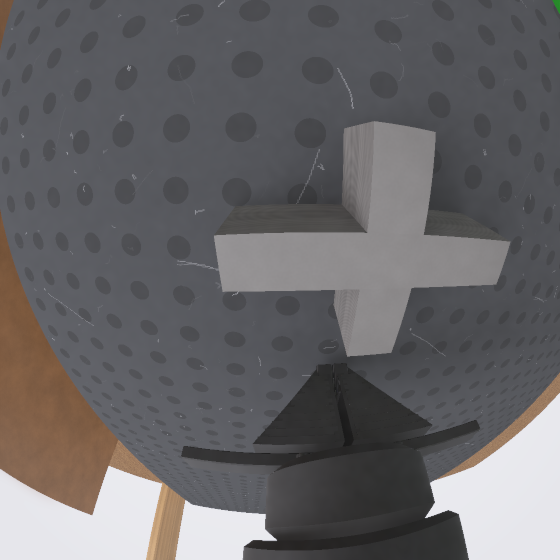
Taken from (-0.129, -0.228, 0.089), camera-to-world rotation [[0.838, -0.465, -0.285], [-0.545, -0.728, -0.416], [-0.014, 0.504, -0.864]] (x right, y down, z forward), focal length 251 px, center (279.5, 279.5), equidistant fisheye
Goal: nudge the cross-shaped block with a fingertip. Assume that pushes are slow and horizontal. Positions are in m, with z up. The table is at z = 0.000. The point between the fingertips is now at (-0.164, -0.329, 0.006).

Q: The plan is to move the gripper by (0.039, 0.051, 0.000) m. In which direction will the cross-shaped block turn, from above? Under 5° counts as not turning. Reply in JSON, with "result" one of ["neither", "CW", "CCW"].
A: {"result": "neither"}

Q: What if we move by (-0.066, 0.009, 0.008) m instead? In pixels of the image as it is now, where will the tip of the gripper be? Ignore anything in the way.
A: (222, 409)

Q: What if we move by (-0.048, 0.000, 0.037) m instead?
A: (251, 456)
